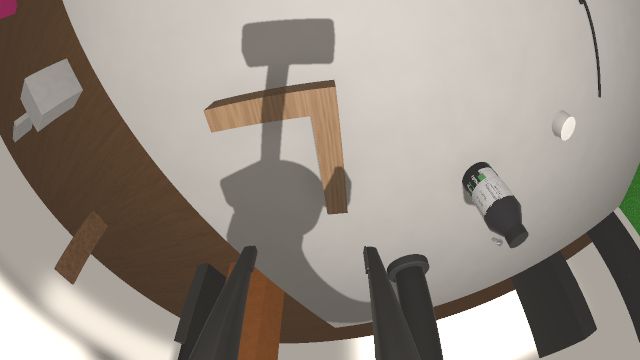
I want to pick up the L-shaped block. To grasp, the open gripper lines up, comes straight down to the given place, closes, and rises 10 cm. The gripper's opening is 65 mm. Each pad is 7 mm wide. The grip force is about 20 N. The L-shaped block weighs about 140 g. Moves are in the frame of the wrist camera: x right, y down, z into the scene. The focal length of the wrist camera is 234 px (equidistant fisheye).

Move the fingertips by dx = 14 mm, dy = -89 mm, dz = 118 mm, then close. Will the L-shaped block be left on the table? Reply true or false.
false

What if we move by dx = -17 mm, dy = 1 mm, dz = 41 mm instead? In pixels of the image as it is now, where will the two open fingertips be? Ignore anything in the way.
[249, 233] and [332, 234]

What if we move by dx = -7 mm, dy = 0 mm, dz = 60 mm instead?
[267, 228] and [343, 228]

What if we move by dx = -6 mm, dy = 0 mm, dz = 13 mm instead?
[253, 242] and [351, 243]

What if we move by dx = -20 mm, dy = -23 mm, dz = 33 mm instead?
[241, 205] and [327, 205]
